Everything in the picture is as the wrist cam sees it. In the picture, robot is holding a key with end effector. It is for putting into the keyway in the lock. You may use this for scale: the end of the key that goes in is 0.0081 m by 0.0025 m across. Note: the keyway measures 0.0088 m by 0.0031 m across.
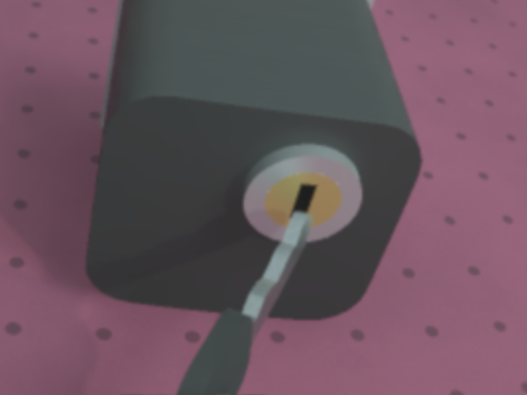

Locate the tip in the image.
(305, 217)

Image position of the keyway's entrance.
(303, 201)

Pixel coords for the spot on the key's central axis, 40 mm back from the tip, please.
(210, 390)

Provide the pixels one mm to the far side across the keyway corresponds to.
3.9

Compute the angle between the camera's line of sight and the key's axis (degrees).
48 deg

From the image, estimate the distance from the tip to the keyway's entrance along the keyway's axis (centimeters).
0.34 cm

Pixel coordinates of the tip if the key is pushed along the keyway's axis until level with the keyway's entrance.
(303, 205)

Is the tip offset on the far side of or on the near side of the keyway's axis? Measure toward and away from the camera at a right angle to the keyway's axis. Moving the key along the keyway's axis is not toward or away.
far side

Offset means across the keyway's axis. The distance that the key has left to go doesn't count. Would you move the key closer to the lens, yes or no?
Yes
